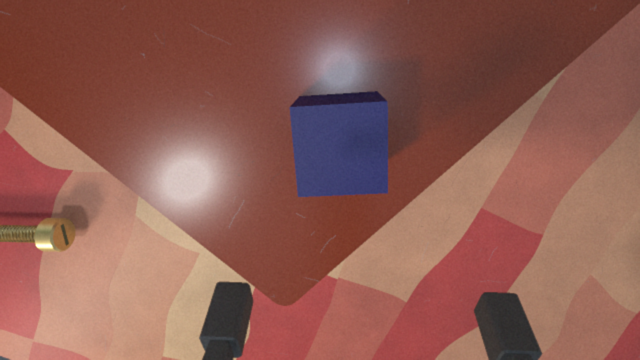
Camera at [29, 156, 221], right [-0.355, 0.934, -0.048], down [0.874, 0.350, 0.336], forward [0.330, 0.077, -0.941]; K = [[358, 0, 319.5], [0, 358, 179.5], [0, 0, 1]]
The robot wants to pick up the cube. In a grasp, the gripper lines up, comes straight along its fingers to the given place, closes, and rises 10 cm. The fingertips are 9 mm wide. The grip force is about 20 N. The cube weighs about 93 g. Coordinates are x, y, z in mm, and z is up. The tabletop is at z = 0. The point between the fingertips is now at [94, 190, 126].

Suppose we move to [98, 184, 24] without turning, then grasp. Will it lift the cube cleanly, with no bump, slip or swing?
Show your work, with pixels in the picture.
Open fingertips: [279, 185] and [400, 188]
Their height above the table: 24 mm
Way in: clear.
The fingers overlap it by 5 mm from their tips.
They meet a corner or a slope.
That's too steep for friction to hold.
Answer: No.

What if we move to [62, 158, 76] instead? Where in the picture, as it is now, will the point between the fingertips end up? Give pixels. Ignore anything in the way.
[313, 132]

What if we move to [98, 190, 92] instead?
[354, 250]

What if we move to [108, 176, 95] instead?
[312, 264]

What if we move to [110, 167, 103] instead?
[286, 270]

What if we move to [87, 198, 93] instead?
[382, 236]

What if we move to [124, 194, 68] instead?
[339, 270]

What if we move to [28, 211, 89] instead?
[483, 108]
